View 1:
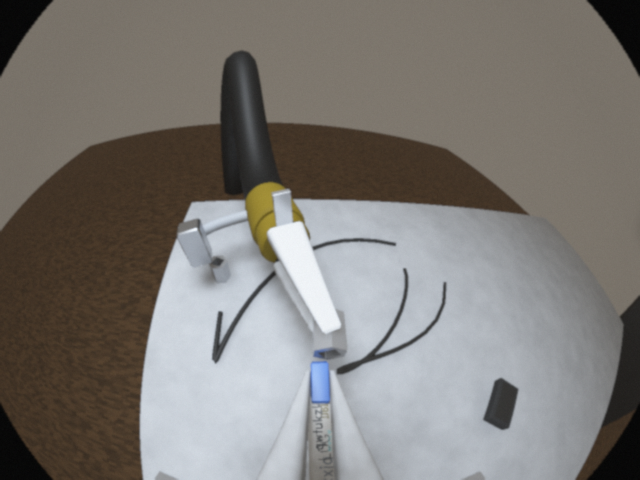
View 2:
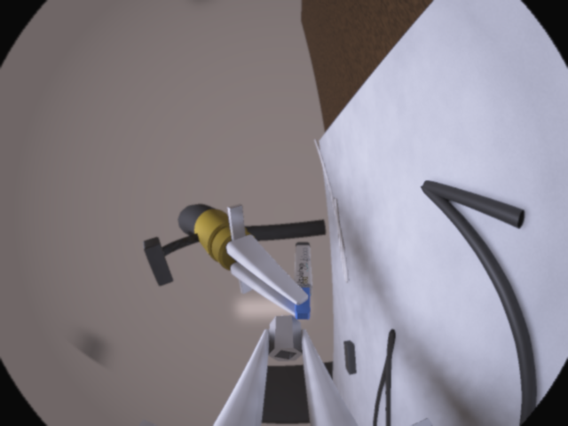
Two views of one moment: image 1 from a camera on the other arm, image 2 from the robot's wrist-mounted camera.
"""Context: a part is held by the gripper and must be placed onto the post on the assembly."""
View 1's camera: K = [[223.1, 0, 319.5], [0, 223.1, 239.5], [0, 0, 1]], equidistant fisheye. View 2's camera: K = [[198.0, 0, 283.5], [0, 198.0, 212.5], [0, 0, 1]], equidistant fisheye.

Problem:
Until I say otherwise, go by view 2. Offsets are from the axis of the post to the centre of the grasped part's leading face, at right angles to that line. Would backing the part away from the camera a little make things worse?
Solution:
Yes
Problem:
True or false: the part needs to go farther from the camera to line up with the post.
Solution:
False
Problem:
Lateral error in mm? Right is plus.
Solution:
-14 mm
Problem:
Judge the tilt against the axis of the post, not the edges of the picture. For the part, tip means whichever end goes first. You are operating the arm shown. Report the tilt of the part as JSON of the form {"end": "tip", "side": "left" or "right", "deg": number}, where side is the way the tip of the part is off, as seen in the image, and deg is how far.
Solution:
{"end": "tip", "side": "left", "deg": 4}
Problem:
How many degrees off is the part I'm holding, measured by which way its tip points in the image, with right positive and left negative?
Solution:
-4°
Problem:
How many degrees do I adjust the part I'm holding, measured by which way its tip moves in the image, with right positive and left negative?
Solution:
4°
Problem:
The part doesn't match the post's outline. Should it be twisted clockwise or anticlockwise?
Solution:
anticlockwise
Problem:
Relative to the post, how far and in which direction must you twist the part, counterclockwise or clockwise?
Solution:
Twist it 26° counterclockwise.
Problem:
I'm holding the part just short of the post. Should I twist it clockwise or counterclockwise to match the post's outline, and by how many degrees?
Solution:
Counterclockwise, 26 degrees.
